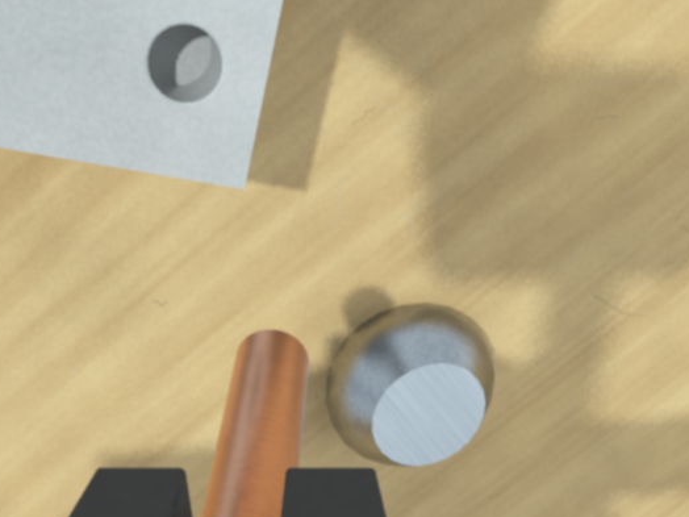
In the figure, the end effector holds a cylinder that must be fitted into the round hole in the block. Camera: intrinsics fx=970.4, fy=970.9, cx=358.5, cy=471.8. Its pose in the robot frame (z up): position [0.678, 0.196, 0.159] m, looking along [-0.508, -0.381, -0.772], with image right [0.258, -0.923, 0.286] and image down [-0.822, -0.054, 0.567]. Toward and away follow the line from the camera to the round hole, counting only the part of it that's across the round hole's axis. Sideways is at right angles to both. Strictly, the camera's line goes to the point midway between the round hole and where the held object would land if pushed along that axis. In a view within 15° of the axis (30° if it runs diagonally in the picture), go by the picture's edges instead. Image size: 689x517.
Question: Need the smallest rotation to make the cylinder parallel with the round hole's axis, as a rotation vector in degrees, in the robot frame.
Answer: [16, 7, 0]

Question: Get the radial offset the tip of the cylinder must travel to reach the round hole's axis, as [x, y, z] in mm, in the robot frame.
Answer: [29.9, 12.6, 0.0]

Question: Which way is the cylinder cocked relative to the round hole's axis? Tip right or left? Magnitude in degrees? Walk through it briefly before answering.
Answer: Tip at (272, 361)
30 mm back along its center line: (250, 500)
If it were straight, that would be at (329, 487)
The difference has a component of 76.2 px left
At about 8.75 px/mm, that's 76.2 / 8.75 = 8.7 mm
Its back end leans asin(8.7 / 30) = 17° that way, so its tip points right
Answer: 17° right

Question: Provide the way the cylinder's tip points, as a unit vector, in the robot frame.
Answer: [0.11, -0.28, -0.95]

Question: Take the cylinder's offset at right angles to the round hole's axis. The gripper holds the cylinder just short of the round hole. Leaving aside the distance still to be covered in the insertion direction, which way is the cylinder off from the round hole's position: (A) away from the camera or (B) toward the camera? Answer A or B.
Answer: A

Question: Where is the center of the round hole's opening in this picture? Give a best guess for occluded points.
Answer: (185, 65)

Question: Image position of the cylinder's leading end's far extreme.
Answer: (286, 390)

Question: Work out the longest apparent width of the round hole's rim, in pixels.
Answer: 79

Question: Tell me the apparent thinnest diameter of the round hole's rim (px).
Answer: 74

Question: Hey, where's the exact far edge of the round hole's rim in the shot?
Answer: (202, 99)

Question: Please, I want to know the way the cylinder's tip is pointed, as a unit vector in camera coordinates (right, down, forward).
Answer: [0.01, -0.62, 0.79]

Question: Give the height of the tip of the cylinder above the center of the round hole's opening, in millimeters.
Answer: 30.1

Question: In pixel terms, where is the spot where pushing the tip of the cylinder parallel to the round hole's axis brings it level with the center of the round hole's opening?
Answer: (232, 272)
